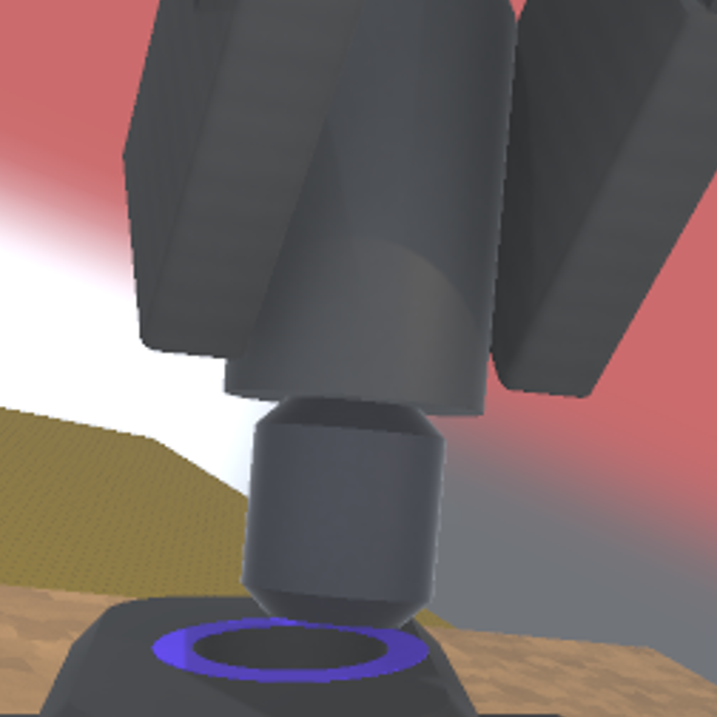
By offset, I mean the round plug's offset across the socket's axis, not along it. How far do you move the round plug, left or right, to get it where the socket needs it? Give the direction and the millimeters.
2.8 mm left

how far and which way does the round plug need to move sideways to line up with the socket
2.8 mm left

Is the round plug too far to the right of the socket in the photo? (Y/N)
Y

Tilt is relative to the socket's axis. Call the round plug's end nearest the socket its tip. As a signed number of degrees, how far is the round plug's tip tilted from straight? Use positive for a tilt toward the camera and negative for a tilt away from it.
+8°

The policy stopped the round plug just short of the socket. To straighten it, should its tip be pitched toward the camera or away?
Its tip should be pitched away from the camera.

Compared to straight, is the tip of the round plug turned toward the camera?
Yes

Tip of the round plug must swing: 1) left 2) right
2
